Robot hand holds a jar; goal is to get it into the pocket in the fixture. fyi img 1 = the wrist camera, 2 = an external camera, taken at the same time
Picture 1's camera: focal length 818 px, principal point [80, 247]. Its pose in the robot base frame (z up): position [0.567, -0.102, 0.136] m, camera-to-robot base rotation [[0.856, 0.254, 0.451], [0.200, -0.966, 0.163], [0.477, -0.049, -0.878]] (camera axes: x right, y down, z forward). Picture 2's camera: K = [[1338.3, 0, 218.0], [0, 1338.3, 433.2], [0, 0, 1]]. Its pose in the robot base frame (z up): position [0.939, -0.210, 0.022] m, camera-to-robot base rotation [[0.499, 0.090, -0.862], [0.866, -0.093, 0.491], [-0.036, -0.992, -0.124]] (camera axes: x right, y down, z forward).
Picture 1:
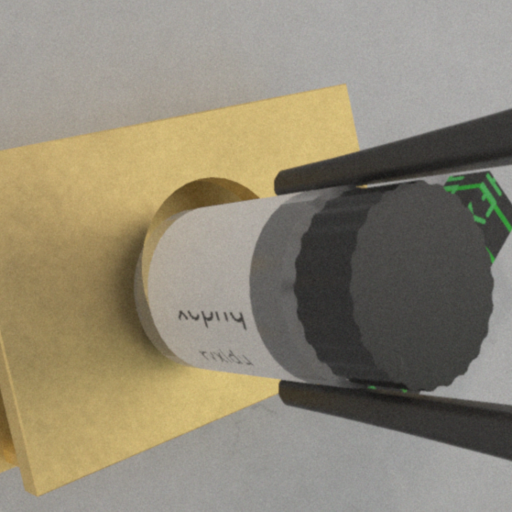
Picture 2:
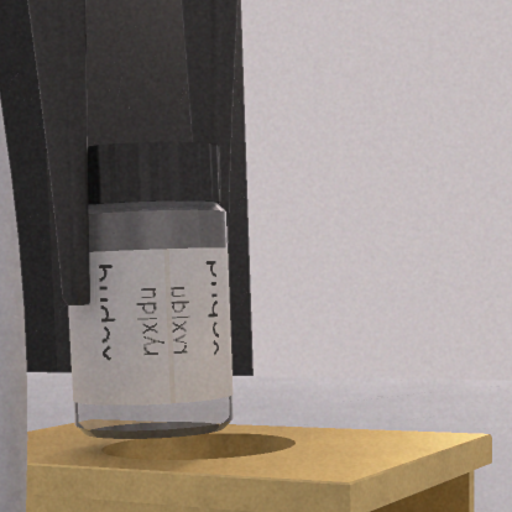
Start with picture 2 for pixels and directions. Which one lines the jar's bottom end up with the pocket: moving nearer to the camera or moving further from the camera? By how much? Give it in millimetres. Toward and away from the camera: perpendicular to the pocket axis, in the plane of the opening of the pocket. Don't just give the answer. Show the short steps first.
Picture 2: leading end at [154, 430], pocket at [198, 445]
Picture 1: leading end at [196, 288], pocket at [218, 268]
Let g be the gap along the axis, d the offset away from picture 2's camera, and s the offset to the right in picture 2
s ≈ -9.6 mm
In picture 2 it looks 3.9 mm out along the axis: 0.99 g + 0.13 d = 3.9
In picture 1 it looks 4.3 mm across the axis (down is positive): -0.69 d - 0.72 s = 4.3
Solving: g = 3.4 mm, d = 3.8 mm
Final answer: 3.8 mm nearer
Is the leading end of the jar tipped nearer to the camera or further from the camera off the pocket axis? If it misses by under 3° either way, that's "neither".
neither
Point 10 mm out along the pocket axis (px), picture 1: [246, 267]
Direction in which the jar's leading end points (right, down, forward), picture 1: [-0.47, 0.05, 0.88]
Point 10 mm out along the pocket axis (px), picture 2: [196, 400]
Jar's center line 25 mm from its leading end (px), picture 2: [149, 317]
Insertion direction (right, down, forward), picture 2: [0.04, 0.99, 0.12]
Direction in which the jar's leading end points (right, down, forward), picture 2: [0.04, 0.99, 0.12]
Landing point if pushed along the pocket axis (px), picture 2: [155, 445]
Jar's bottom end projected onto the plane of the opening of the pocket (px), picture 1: [187, 288]
